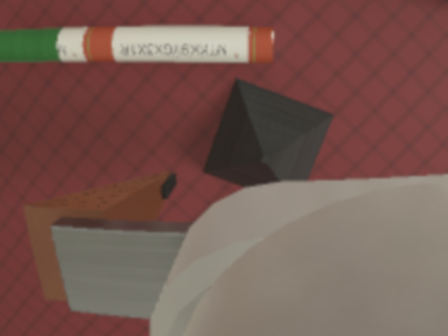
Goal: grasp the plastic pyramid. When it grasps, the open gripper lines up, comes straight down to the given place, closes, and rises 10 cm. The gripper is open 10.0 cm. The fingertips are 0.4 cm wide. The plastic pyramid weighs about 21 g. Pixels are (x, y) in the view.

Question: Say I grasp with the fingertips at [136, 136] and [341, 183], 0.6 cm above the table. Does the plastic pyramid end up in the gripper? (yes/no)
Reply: no
